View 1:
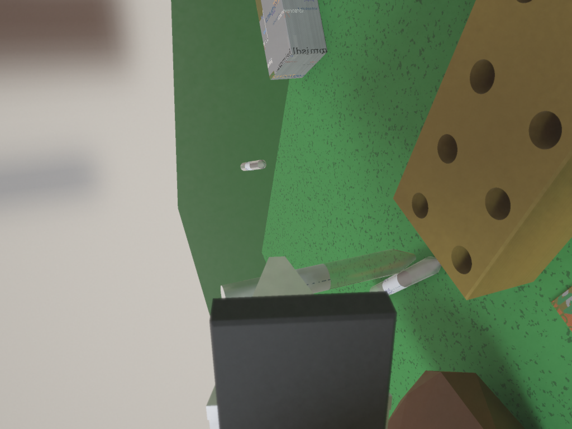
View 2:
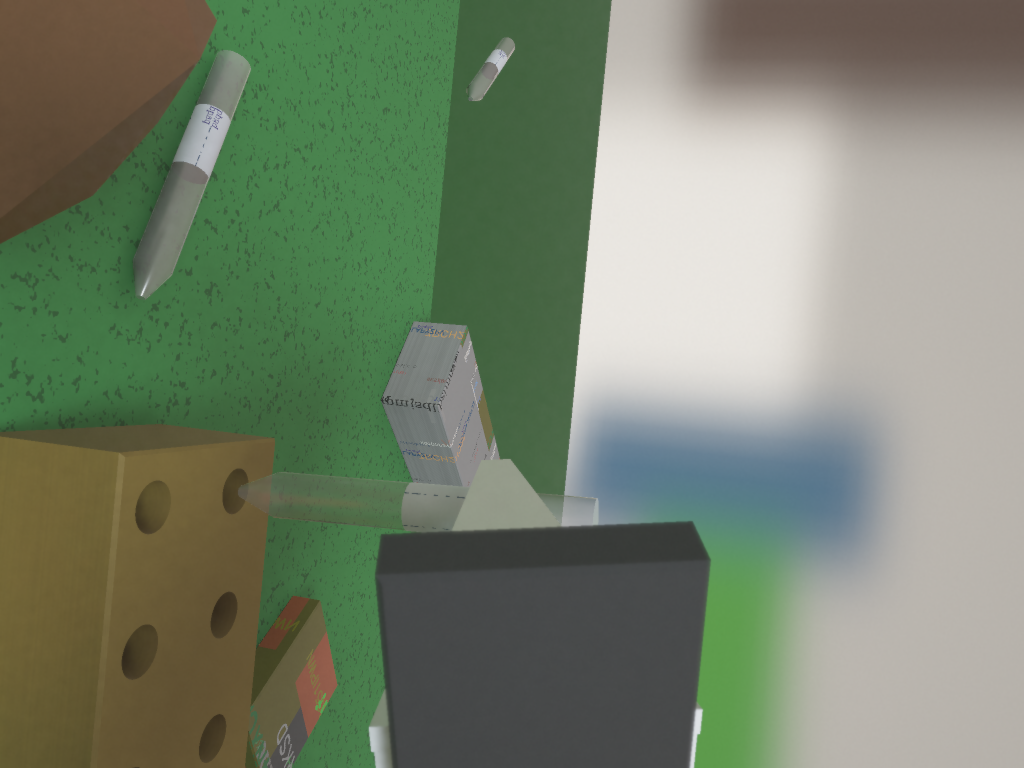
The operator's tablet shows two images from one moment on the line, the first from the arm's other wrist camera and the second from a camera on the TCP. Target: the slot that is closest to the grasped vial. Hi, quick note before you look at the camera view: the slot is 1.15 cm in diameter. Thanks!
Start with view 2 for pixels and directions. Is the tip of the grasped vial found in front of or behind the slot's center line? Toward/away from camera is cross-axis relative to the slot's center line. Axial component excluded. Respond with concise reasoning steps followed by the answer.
View 2: tip at (241, 491), slot at (153, 507)
View 1: tip at (414, 256), slot at (461, 259)
Let g be the gap along the axis, d the offset away from view 2's camera, and s the offset downward in view 2
s ≈ -6.1 mm
In view 2 it looks 16.7 mm out along the axis: 0.81 g + 0.59 d + 0.01 s = 16.7
In view 1 it looks -5.5 mm across the axis (down is positive): -0.95 d - 0.32 s = -5.5
Solving: g = 15.0 mm, d = 7.8 mm
=> behind
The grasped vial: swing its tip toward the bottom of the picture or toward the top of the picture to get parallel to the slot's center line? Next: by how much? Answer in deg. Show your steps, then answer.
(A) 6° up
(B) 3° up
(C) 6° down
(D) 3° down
Tip at (241, 491)
50 mm back along its center line: (459, 510)
If it were straight, that would be at (456, 522)
The difference has a component of 11.6 px toward the top of the picture
At about 4.91 px/mm, that's 11.6 / 4.91 = 2.4 mm
Its back end leans asin(2.4 / 50) = 3° that way, so its tip points toward the bottom of the picture
=> B
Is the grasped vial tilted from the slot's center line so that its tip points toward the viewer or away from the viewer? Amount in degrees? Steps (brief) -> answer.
If it were straight, the grasped vial would be seen about 59° from end-on
It's seen about 60° from end-on
Its back end leans 60 - 59 = 1° away from the viewer, so its tip points toward the viewer
=> 1° toward
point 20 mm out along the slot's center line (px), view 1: (419, 269)
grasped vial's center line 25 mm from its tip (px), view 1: (358, 269)
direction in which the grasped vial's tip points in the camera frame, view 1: [0.94, -0.17, 0.29]
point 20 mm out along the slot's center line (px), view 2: (236, 519)
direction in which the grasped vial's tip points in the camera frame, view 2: [-0.97, -0.05, 0.22]
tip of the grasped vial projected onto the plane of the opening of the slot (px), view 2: (181, 482)
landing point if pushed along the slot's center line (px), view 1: (444, 250)
